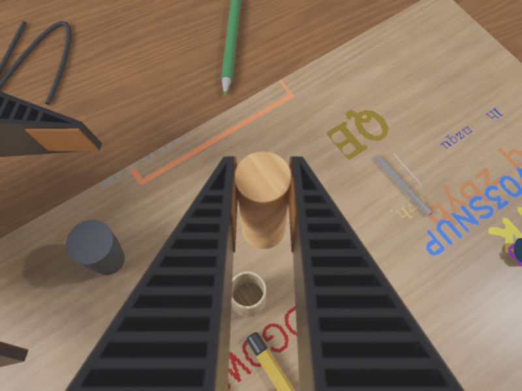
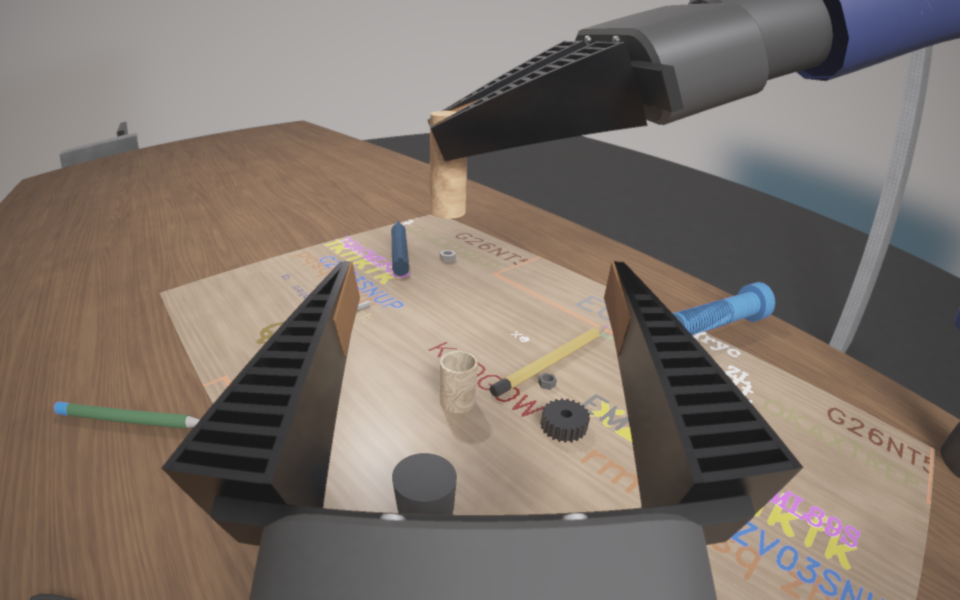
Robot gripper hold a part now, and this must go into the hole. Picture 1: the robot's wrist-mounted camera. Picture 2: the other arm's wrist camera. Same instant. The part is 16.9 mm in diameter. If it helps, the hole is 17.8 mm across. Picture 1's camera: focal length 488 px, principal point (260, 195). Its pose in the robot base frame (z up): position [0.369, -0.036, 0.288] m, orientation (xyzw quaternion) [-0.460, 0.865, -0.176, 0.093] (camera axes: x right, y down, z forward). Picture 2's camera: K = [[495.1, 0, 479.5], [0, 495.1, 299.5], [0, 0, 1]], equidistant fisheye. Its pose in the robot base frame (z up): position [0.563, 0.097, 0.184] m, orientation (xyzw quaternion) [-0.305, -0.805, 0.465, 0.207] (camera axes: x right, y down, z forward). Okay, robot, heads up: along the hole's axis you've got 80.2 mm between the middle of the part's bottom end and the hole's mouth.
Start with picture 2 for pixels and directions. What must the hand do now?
Move the part 7.8 mm right and 7.4 mm toward the camera. Then push it straight in.
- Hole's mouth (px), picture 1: (247, 289)
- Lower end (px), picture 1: (263, 228)
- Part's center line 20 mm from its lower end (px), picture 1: (263, 209)
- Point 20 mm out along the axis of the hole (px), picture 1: (246, 281)
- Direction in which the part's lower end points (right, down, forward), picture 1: [0.01, 0.40, 0.92]
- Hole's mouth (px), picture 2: (458, 361)
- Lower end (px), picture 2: (447, 212)
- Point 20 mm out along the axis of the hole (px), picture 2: (459, 329)
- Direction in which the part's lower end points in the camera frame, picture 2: [-0.04, 0.87, 0.49]
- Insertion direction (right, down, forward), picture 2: [-0.05, 0.87, 0.48]
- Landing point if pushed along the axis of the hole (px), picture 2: (444, 353)
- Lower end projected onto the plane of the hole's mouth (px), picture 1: (263, 277)
